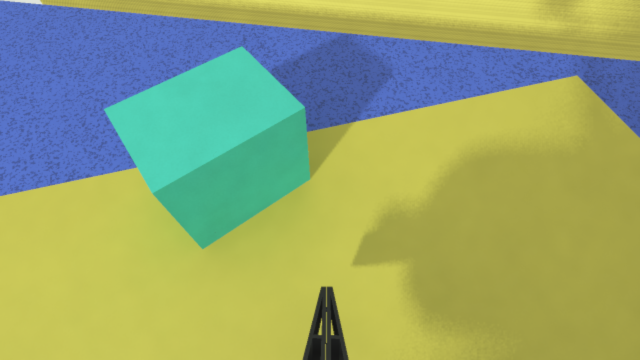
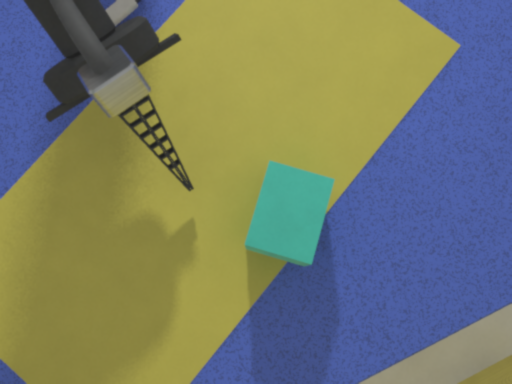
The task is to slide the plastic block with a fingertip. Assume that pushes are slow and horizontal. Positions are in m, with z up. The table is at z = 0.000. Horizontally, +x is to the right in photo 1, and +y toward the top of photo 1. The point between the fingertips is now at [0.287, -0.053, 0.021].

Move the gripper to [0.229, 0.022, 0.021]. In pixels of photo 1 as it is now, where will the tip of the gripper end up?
[227, 164]

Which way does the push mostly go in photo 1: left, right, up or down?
up

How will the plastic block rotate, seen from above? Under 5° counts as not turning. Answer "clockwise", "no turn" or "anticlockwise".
no turn

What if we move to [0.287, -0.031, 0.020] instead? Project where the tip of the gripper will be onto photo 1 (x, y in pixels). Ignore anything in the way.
[326, 251]
